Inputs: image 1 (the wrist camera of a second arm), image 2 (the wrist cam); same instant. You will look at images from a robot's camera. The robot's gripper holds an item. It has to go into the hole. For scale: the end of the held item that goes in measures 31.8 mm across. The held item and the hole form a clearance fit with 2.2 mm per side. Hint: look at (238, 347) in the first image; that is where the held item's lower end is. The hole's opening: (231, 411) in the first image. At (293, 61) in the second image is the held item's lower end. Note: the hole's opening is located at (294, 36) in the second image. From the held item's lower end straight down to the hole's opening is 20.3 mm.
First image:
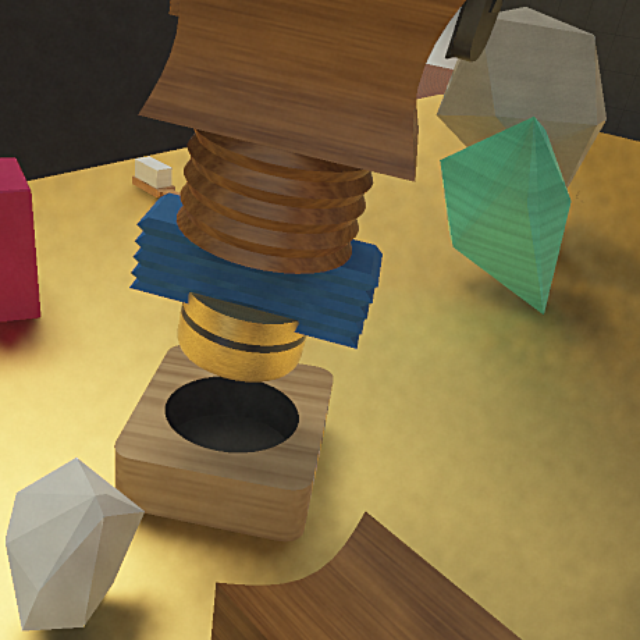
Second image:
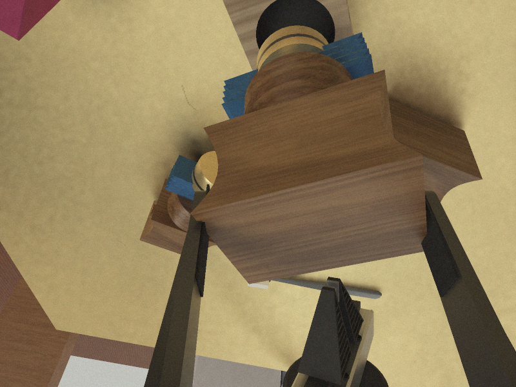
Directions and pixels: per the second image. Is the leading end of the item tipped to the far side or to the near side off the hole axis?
Far side
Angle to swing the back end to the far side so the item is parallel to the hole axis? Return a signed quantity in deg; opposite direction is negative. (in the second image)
2
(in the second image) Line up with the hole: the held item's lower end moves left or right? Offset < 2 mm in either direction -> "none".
none
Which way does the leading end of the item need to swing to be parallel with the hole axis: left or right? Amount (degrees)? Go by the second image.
Right, 6°
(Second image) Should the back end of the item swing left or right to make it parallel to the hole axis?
Left
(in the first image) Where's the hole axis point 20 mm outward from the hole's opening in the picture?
(237, 347)
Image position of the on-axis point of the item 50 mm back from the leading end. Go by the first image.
(282, 151)
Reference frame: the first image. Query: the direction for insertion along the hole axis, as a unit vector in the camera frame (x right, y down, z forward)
[-0.04, 0.82, 0.58]
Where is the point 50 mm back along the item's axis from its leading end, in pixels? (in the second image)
(304, 136)
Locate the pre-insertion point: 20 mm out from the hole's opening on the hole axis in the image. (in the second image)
(292, 59)
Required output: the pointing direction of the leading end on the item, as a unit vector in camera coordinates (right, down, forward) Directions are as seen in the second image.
[0.00, -0.75, 0.66]
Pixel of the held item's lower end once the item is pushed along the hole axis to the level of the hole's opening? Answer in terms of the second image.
(295, 37)
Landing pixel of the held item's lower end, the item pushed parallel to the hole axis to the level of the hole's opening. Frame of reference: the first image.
(232, 413)
